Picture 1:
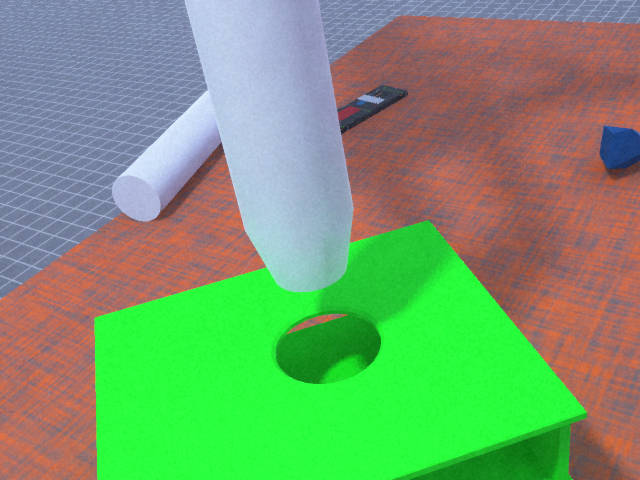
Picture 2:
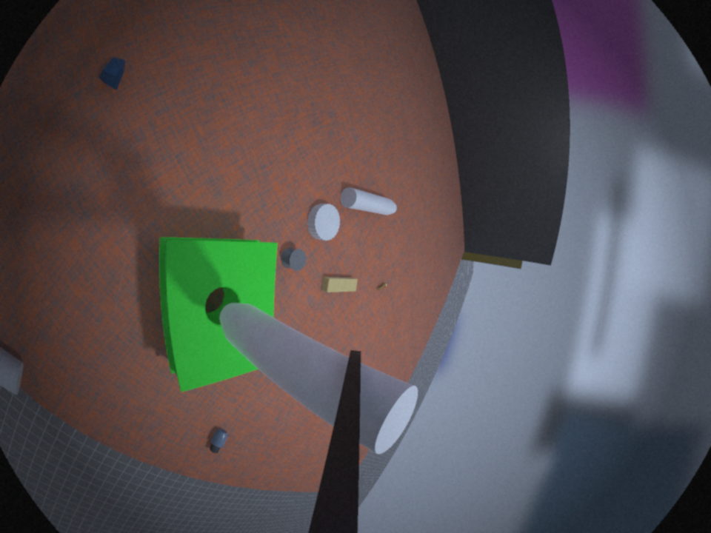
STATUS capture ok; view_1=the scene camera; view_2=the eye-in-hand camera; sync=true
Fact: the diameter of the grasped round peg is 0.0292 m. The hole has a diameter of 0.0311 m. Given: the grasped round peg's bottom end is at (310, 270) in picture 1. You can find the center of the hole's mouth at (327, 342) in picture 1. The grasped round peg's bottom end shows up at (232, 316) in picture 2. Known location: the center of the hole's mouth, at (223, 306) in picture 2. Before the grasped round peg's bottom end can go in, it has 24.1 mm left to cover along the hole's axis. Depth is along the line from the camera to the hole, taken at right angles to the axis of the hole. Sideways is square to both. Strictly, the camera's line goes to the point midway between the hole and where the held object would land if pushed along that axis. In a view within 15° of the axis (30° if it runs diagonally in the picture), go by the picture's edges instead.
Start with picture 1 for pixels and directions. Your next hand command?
Swing the grasped round peg's tail end 3° closer to the camera, pivoting on its tip. Move the grasped round peg 3.3 mm closer to the camera. Then push it straight in.
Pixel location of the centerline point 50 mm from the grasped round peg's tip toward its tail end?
(273, 99)
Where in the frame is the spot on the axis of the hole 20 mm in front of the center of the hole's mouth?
(316, 288)
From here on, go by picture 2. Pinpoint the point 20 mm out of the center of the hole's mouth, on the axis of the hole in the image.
(234, 314)
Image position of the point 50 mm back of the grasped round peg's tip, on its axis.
(269, 344)
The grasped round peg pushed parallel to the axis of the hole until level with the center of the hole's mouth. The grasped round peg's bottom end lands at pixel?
(219, 307)
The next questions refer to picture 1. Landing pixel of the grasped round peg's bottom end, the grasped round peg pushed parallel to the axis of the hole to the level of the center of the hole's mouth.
(323, 335)
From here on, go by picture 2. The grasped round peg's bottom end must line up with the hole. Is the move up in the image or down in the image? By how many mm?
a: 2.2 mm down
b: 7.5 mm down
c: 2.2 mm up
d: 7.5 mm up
c
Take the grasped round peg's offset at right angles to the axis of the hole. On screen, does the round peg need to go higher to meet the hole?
Yes
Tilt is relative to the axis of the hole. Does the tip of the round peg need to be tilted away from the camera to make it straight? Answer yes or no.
no
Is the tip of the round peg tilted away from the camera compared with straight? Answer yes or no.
yes
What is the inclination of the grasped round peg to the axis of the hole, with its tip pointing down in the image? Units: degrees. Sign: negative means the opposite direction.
-2
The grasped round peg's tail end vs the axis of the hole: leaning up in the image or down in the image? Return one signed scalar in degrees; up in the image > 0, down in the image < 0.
-2
